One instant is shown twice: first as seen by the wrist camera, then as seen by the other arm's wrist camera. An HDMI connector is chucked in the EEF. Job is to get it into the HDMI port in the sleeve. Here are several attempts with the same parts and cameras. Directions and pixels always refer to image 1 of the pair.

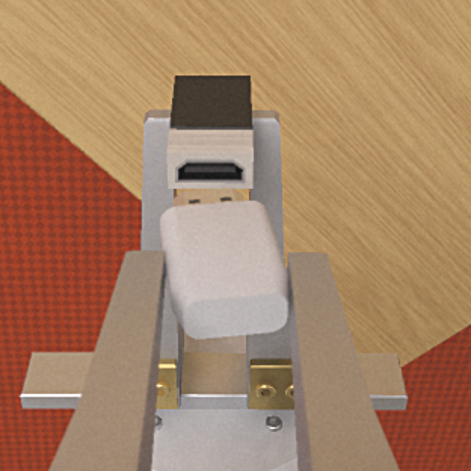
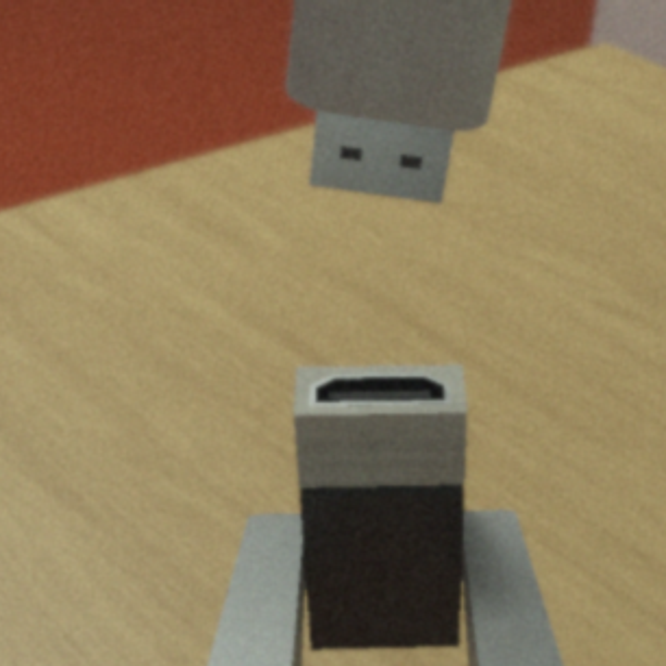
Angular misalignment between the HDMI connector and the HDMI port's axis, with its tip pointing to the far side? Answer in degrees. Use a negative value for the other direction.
3

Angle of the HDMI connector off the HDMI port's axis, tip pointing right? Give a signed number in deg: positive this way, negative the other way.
-9

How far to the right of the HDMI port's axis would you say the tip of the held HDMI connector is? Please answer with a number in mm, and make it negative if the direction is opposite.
0

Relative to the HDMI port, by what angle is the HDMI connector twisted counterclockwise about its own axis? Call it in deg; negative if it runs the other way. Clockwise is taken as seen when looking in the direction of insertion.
0

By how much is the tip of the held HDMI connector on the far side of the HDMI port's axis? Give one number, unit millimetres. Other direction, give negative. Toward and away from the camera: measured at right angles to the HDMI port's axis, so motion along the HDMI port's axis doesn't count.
-7

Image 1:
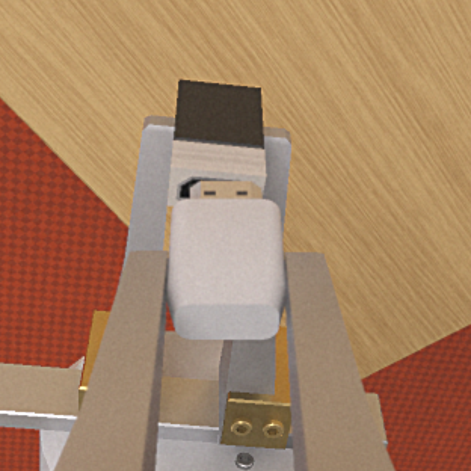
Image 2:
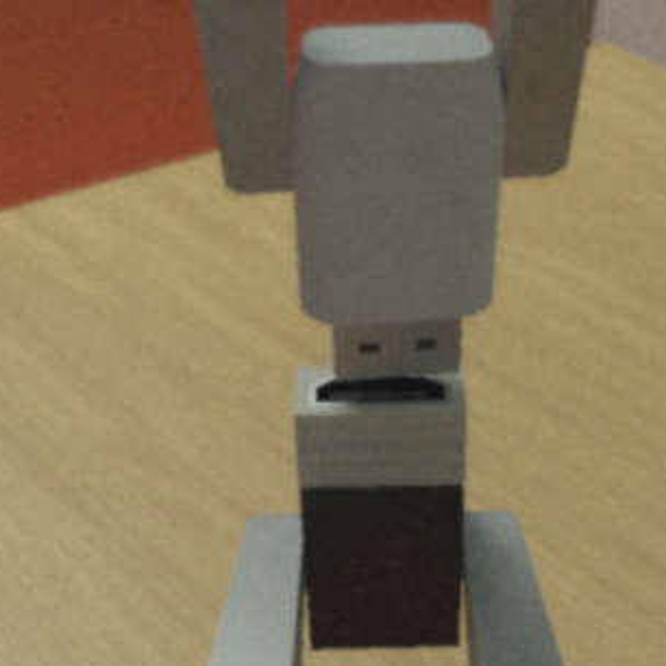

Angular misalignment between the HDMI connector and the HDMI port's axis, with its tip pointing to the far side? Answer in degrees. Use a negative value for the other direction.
-3

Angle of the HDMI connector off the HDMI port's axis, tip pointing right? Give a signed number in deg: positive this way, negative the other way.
0

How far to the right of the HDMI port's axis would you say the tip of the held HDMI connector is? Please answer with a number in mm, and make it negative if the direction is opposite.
2

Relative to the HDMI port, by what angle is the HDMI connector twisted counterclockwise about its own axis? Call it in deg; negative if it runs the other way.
6

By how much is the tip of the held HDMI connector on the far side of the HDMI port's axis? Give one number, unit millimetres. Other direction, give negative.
-2

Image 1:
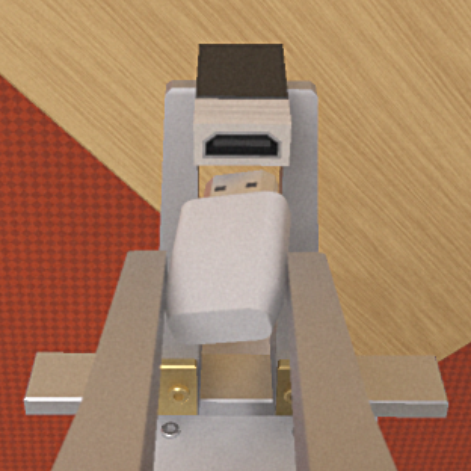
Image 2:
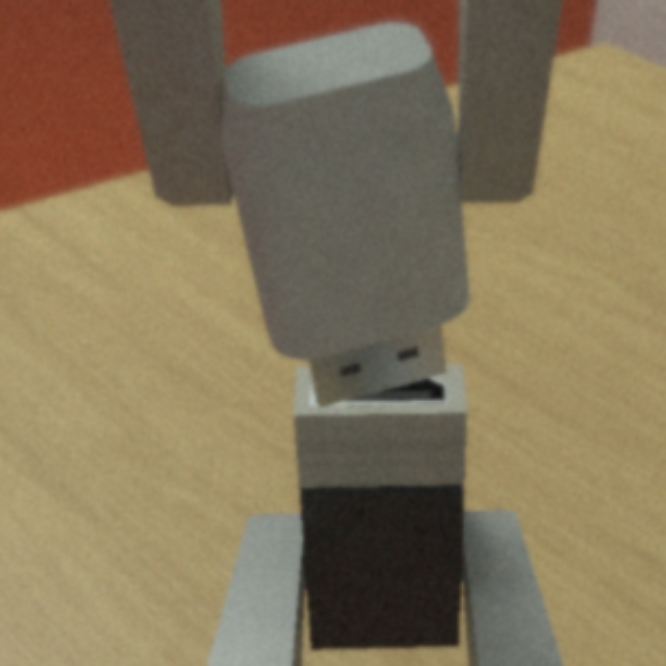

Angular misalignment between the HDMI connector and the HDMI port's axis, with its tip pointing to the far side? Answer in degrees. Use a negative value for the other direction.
-9

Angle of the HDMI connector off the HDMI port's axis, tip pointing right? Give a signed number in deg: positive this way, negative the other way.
6

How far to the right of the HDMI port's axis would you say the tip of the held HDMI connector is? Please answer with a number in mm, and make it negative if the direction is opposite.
0

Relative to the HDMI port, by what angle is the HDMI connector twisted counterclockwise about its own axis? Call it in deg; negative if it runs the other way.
14

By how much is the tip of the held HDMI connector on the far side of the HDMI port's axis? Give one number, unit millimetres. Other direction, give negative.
5
